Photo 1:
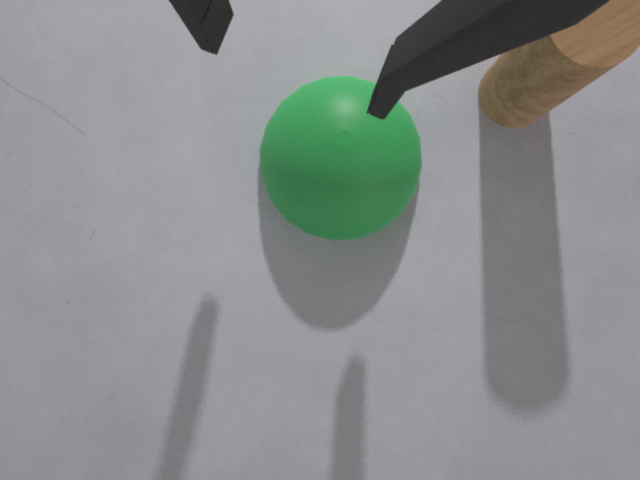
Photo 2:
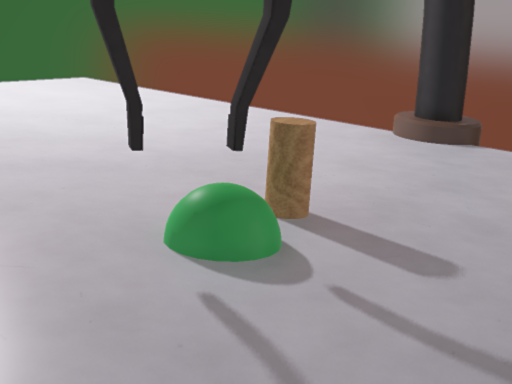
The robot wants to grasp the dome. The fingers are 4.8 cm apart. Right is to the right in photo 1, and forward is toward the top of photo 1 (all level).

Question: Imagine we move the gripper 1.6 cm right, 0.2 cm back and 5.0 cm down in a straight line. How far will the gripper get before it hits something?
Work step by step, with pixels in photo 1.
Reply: Path of the gripper's tip: (299, 63) to (343, 121)
Height above the table: 4.9 cm to -0.1 cm
After 2.1 cm, a finger hits the dome at (379, 134).
Answer: About 2.1 cm
